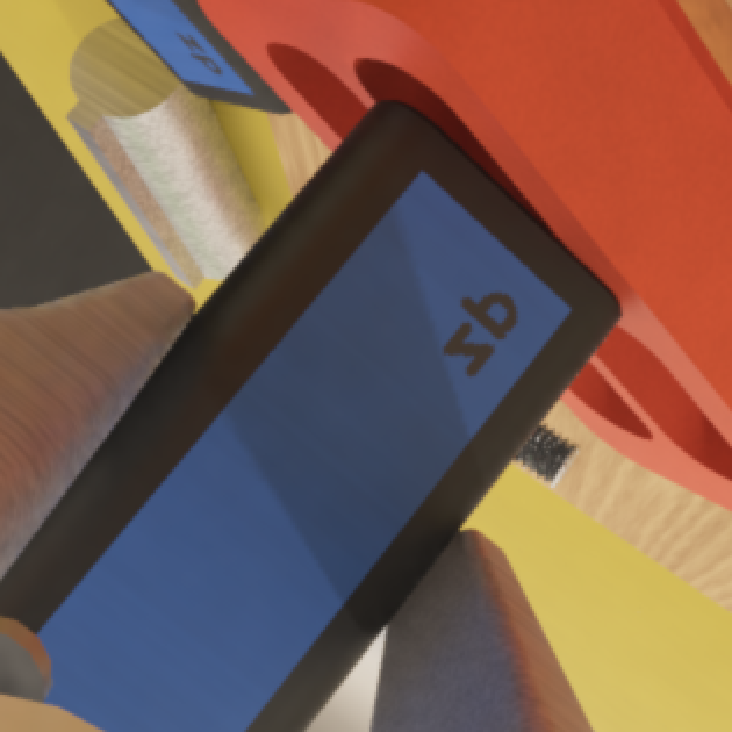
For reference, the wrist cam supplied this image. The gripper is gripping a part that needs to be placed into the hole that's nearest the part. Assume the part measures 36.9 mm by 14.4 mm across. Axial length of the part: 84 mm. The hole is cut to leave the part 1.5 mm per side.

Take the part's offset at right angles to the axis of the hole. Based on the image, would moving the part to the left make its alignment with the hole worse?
No
